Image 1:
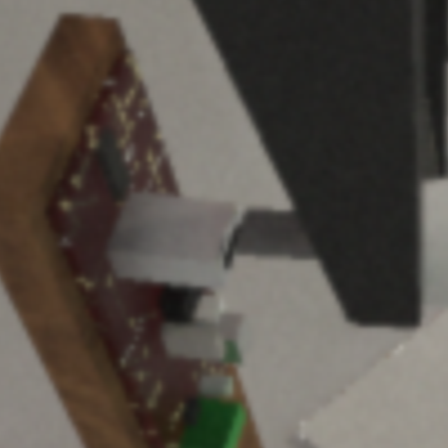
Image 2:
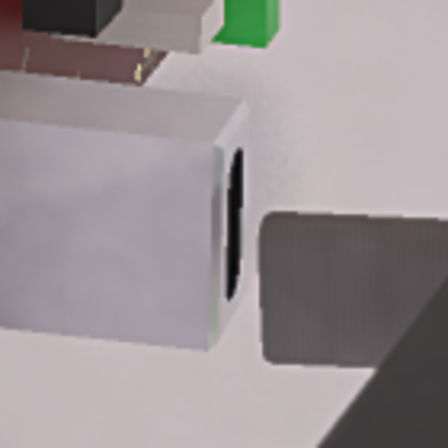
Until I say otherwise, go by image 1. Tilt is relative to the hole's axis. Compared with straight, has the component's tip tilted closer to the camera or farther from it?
Closer to the camera.
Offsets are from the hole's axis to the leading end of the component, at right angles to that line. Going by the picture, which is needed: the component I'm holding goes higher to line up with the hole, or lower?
lower
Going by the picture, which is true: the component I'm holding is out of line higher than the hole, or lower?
higher
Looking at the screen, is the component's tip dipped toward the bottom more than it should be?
Yes
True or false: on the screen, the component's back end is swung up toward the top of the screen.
True
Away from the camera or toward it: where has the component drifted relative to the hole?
Toward it
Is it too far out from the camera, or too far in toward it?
Too far in toward the camera, 4.4 mm.
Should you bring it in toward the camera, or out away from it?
Out away from it
